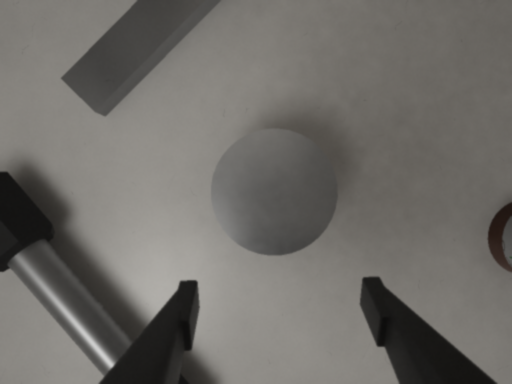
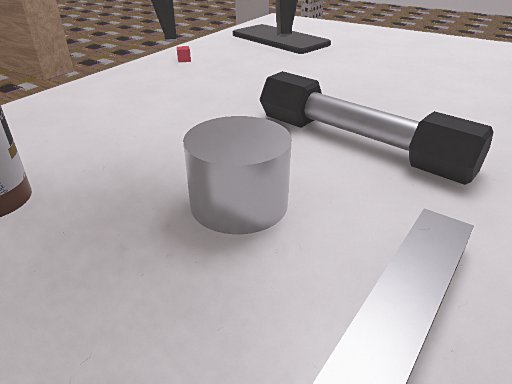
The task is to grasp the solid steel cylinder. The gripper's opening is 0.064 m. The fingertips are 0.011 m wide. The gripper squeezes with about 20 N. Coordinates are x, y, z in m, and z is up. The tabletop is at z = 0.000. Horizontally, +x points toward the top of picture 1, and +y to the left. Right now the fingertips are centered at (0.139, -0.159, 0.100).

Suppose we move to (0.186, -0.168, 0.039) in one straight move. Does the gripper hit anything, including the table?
Yes
